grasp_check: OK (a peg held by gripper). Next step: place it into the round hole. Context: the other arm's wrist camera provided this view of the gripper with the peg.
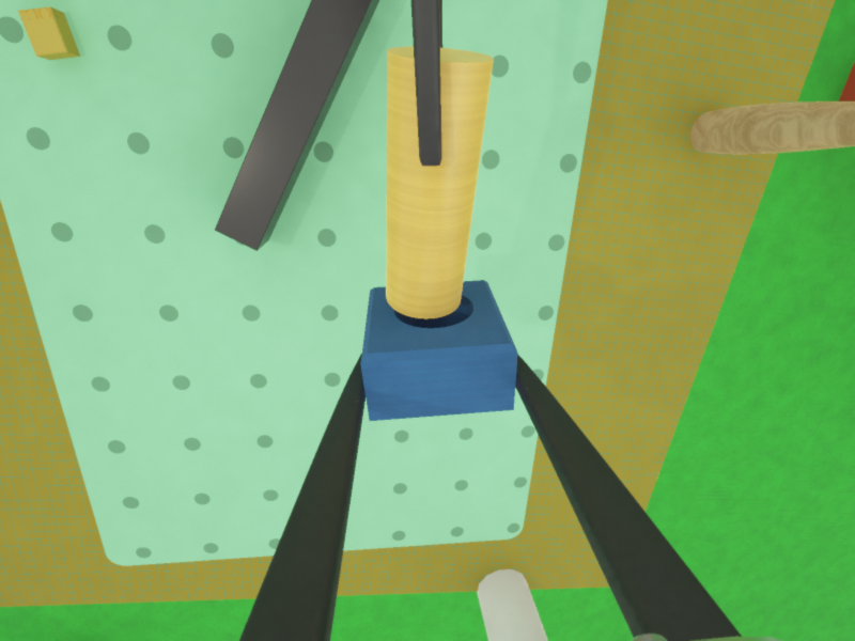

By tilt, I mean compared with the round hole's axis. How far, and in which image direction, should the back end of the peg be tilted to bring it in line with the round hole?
6° to the left
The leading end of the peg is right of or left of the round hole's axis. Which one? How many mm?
left, 3.7 mm
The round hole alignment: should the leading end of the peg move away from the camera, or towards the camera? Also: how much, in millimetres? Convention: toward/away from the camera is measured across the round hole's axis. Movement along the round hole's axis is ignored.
towards, 0.3 mm
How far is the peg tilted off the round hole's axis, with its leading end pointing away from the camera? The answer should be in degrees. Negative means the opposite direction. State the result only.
8
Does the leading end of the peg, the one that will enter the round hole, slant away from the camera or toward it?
away
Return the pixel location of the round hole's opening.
(433, 307)
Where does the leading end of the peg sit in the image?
(423, 295)
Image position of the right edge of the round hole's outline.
(473, 305)
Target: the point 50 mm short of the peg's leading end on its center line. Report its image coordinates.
(432, 165)
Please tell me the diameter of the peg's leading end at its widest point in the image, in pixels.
75 px
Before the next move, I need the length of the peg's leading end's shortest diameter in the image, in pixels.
42 px
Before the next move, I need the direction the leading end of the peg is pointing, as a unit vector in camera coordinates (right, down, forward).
[-0.06, 0.79, 0.61]
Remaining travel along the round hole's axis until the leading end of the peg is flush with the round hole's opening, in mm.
5.4 mm
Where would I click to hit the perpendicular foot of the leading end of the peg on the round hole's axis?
(433, 295)
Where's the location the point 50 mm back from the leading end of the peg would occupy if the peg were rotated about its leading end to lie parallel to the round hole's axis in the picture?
(415, 159)
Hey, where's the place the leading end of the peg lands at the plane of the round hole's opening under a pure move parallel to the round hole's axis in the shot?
(424, 308)
